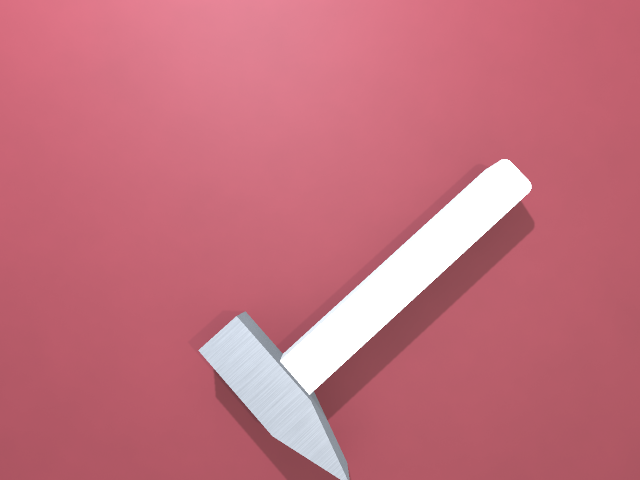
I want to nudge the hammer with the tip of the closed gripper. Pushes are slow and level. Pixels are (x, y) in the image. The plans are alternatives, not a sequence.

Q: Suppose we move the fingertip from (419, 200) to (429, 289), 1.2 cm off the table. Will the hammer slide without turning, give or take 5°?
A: No.

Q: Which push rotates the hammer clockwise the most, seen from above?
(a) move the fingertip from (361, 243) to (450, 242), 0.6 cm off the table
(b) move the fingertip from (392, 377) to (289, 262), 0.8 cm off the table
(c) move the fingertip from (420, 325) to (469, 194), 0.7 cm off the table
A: (a)

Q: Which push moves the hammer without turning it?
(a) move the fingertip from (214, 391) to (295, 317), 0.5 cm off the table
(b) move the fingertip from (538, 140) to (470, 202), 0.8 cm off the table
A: (b)

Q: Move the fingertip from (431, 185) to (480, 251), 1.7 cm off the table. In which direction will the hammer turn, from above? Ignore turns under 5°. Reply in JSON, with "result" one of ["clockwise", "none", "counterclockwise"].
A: {"result": "clockwise"}

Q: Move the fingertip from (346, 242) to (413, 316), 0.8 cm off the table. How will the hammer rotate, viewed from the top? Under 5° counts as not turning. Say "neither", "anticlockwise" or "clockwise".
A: clockwise
